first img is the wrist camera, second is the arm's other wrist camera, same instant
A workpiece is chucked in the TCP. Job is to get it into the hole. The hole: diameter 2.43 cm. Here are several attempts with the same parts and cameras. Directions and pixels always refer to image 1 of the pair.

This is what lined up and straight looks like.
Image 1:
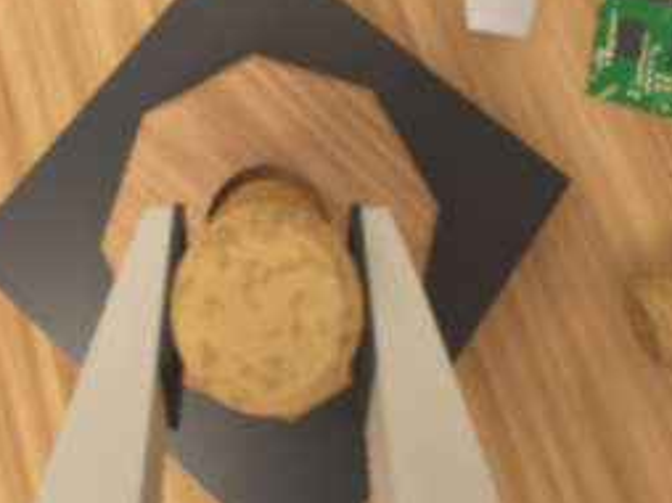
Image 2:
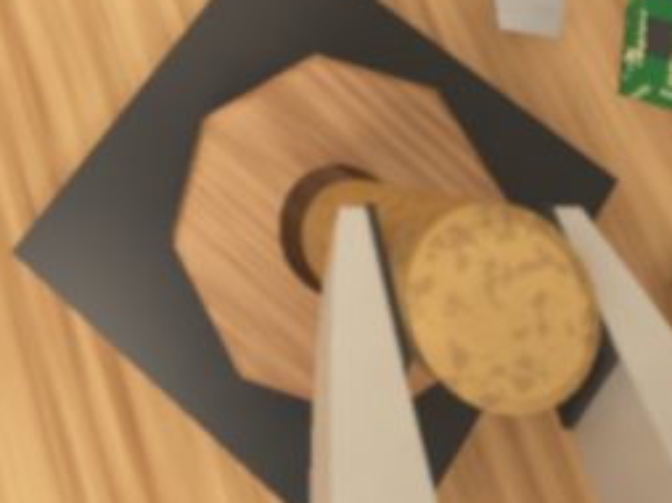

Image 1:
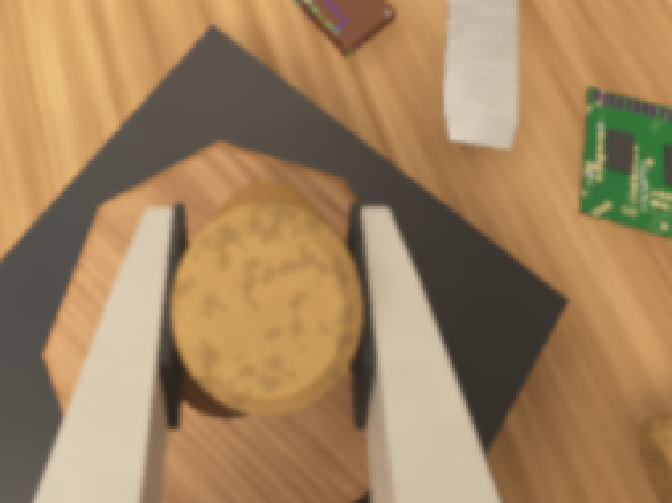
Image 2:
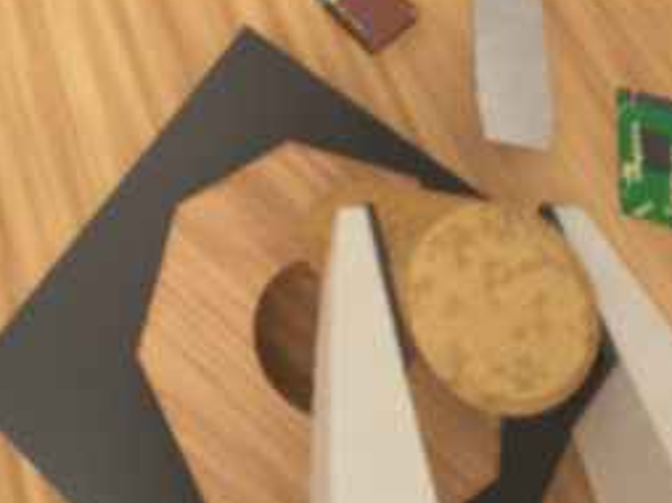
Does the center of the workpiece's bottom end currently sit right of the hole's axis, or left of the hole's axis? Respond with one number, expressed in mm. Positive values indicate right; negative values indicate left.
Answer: 6.6
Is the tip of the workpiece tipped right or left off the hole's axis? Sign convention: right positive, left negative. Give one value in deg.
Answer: 0
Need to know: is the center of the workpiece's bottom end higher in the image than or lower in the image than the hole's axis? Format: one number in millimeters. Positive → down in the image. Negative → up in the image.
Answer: -15.1
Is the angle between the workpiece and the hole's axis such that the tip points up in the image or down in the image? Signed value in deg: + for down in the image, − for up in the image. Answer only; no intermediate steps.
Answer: -15
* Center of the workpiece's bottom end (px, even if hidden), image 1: (267, 236)
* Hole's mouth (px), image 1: (228, 334)
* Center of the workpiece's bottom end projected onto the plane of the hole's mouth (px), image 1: (267, 240)
